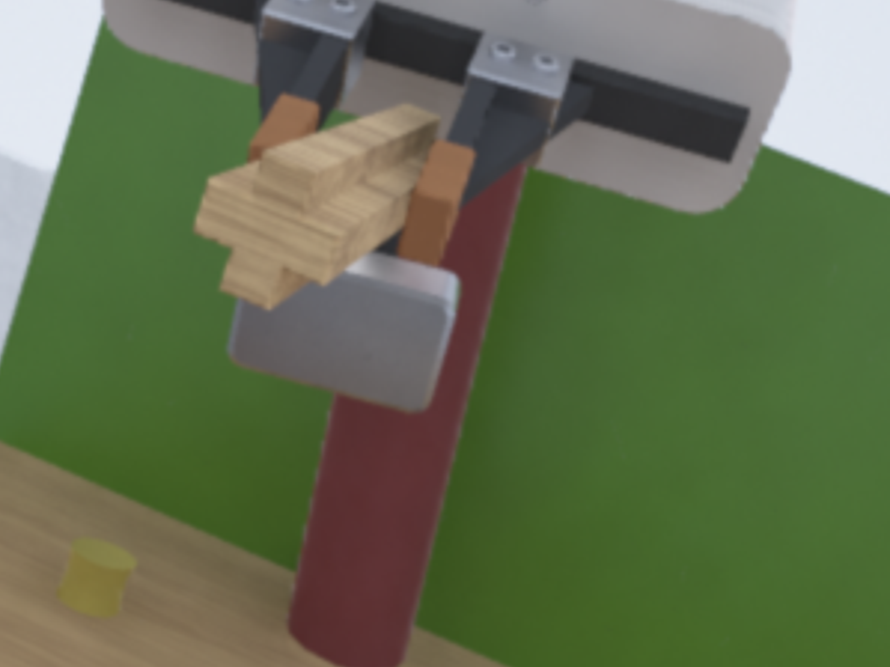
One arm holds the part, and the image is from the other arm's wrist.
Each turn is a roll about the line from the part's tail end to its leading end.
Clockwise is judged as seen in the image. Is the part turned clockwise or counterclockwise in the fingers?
clockwise
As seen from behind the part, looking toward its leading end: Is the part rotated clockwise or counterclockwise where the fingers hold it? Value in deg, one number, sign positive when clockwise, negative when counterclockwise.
-5
